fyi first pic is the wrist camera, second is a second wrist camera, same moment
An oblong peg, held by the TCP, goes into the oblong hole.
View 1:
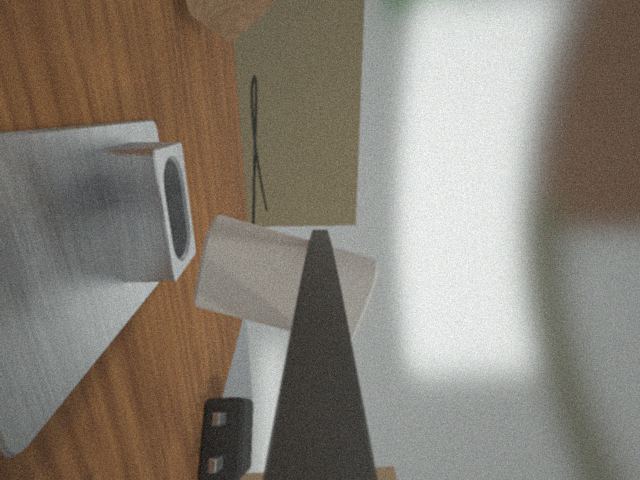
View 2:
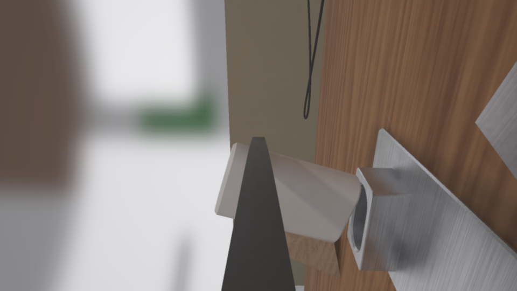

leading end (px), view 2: (344, 209)

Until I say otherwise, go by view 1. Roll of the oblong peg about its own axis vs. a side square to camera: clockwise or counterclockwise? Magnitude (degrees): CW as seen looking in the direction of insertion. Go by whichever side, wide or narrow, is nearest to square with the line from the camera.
28 degrees counterclockwise
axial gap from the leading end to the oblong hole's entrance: 11 mm
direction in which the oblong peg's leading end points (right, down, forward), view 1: [-0.96, -0.27, -0.10]

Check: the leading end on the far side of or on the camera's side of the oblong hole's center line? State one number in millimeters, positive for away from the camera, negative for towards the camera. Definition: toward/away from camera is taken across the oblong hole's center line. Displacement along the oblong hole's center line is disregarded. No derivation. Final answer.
-8

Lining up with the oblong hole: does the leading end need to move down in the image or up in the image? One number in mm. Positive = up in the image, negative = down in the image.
17

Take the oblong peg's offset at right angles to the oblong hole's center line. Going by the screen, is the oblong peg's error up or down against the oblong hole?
The error is down on the screen.

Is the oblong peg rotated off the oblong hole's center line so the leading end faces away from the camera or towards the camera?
towards
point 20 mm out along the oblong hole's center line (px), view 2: (317, 216)
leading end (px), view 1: (205, 260)
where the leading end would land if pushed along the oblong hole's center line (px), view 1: (171, 261)
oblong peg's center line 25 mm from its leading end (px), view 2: (290, 195)
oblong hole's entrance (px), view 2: (358, 217)

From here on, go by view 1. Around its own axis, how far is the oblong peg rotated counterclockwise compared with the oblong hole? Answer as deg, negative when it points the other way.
1

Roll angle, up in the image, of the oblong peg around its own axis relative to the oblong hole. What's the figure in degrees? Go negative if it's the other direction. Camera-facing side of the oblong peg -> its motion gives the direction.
-1
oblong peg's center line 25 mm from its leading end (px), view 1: (279, 280)
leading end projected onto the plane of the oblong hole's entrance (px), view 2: (370, 210)

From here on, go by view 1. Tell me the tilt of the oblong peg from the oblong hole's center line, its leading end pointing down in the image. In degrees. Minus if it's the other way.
-17
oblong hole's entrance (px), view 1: (178, 209)

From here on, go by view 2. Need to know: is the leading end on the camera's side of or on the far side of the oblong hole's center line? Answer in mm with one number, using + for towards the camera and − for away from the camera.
19

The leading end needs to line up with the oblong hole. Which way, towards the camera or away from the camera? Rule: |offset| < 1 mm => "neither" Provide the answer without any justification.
away

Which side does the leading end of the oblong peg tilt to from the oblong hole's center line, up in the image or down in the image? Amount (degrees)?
12 degrees down

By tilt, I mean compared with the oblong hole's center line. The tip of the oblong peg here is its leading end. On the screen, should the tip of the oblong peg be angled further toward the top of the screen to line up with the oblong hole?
Yes
